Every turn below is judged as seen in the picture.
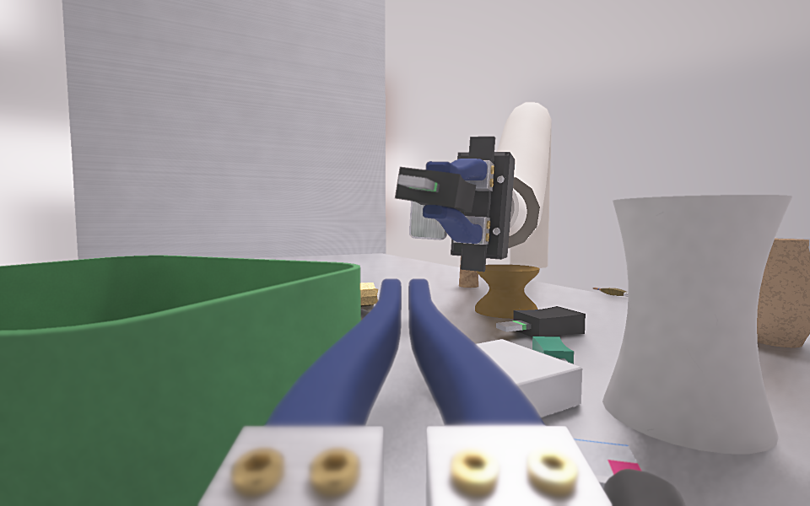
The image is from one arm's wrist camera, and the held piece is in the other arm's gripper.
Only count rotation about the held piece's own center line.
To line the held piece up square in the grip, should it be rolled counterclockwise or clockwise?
counterclockwise

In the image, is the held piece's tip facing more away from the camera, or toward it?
toward
